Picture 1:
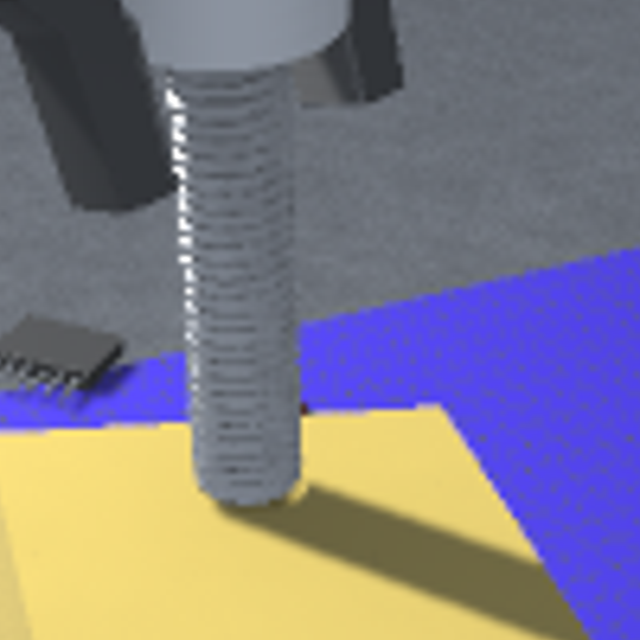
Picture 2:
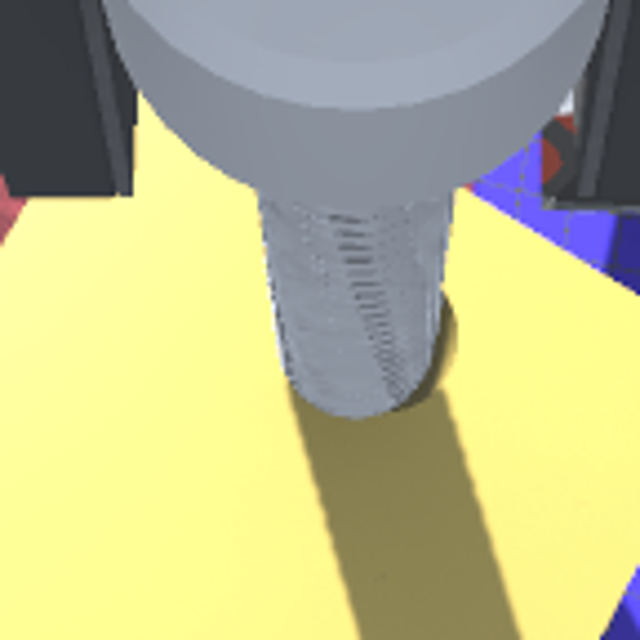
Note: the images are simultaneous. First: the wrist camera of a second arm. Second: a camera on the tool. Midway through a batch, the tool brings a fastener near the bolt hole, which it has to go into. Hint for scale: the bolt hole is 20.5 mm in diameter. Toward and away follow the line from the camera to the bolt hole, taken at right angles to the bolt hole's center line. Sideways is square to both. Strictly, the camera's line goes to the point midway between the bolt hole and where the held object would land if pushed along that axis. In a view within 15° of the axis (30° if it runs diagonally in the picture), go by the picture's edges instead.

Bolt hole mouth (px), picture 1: (251, 479)
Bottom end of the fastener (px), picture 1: (248, 473)
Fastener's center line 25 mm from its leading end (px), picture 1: (242, 356)
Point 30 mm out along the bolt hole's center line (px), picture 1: (263, 332)
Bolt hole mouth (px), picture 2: (380, 332)
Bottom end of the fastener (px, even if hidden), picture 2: (355, 342)
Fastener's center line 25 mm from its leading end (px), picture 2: (355, 269)
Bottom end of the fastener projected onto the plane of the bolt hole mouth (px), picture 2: (350, 354)
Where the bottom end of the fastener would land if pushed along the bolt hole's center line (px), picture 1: (246, 493)
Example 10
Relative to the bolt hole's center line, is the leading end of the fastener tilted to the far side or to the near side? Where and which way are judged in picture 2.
Far side
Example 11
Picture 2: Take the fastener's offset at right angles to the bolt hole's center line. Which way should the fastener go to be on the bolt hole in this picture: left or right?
right
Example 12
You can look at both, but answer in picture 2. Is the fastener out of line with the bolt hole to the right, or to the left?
left
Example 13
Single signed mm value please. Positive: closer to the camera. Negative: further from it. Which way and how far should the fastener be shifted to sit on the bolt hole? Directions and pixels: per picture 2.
-4.3
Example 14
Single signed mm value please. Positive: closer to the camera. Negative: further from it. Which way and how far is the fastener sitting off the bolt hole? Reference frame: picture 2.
4.3
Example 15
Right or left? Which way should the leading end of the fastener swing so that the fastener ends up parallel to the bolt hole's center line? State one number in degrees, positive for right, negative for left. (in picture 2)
-8
